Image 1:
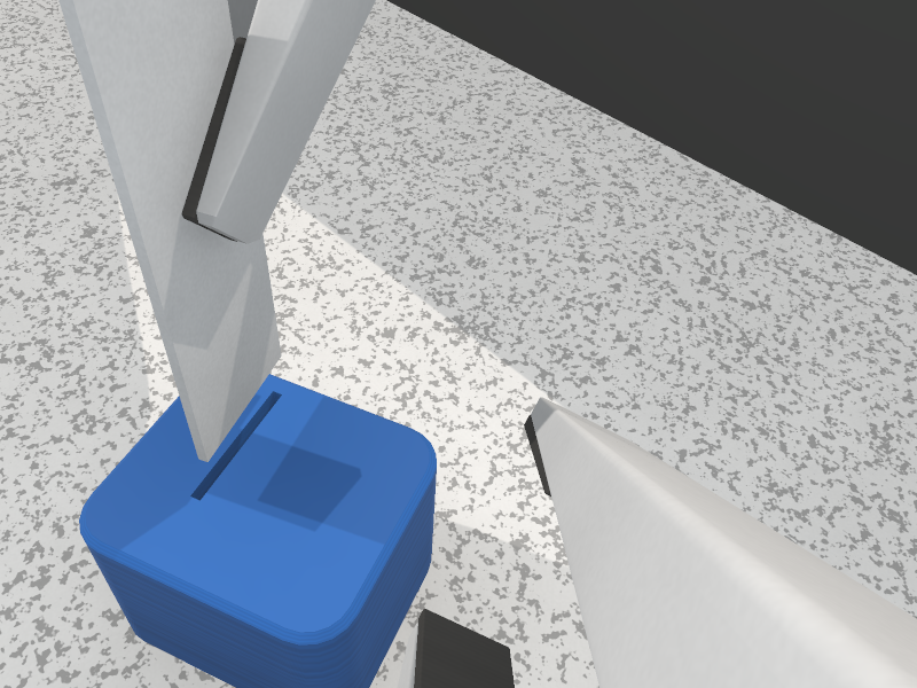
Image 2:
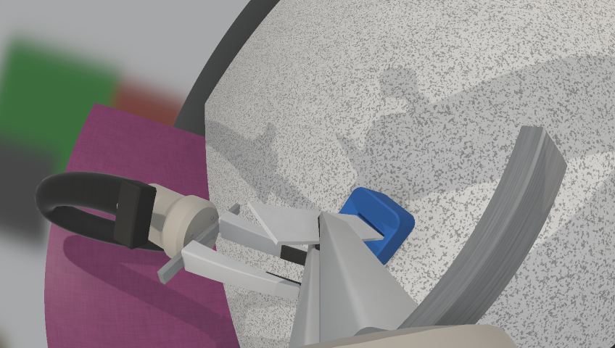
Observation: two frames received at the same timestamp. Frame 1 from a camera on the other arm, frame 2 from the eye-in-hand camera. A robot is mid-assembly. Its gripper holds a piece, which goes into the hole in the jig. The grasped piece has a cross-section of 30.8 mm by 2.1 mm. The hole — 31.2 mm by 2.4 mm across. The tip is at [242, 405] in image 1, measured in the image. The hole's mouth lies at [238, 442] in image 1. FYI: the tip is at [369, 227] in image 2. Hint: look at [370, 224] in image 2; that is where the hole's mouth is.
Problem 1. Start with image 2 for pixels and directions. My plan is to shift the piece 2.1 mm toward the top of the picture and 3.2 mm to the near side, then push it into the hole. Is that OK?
Not yet. That move goes the wrong way. Turn the piece 4° clockwise, as seen from its back end. Move the piece 2.1 mm toward the top of the picture and 3.2 mm to the far side. Then guide it straight in.
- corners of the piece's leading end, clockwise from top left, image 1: [273, 353], [281, 356], [208, 463], [198, 459]
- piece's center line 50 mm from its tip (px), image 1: [201, 217]
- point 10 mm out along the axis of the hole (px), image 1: [231, 413]
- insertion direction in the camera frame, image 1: [-0.04, 0.69, 0.72]
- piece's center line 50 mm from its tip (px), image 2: [328, 225]
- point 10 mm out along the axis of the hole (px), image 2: [364, 224]
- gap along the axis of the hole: 8.4 mm
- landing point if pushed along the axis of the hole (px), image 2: [373, 227]
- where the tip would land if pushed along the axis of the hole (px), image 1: [248, 429]
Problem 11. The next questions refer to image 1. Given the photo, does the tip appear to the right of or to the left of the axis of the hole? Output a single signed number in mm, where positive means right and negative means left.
2.5
